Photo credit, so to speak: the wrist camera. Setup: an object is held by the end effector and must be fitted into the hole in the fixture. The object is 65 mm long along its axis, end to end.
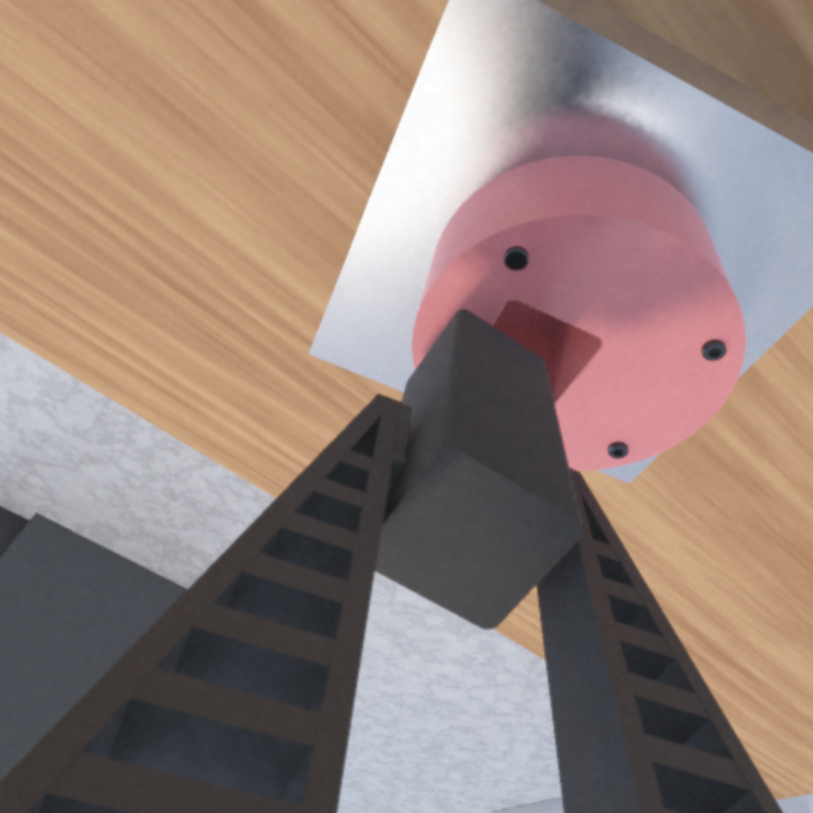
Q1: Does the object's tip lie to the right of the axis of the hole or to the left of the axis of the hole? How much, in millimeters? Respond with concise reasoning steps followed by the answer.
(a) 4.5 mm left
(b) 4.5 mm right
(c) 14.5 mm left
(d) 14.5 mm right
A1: Leading end at (475, 375), hole at (532, 357)
Gap along the axis ≈ 7.8 mm
Pushed straight in, it lands at (477, 355)
Its miss has a component of 54.5 px left
Scale that way ≈ 3.77 px/mm
Offset = 54.5 / 3.77 = 14.5 mm
Answer: c

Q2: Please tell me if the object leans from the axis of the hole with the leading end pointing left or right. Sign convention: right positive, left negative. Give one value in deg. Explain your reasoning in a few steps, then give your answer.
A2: Leading end at (475, 375)
50 mm back along its center line: (471, 489)
If it were straight, that would be at (452, 543)
The difference has a component of 17.1 px right
At about 5.29 px/mm, that's 17.1 / 5.29 = 3.2 mm
Its back end leans asin(3.2 / 50) = 4° that way, so its leading end points left
Answer: -4

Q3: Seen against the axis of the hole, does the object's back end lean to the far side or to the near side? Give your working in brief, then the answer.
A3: If it were straight, the object would be seen about 41° from end-on
It's seen about 25° from end-on
Its back end leans 41 - 25 = 16° to the near side, so its leading end points to the far side
Answer: near side

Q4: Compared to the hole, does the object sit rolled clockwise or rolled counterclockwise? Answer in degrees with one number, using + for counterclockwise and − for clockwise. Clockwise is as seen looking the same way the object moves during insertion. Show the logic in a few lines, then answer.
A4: Across its leading end, its midline runs from (431, 347) to (518, 401)
Matched to the hole, that would run from (427, 353) to (522, 396)
So it's rolled about 8° clockwise
Answer: -8

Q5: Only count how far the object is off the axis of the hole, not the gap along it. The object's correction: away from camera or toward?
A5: Toward the camera.

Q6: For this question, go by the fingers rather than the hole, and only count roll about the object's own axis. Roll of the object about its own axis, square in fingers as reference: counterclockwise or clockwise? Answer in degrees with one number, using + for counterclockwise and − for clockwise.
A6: -9

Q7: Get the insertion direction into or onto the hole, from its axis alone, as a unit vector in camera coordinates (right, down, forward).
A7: [0.10, -0.61, 0.78]

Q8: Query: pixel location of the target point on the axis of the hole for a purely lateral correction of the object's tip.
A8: (531, 376)
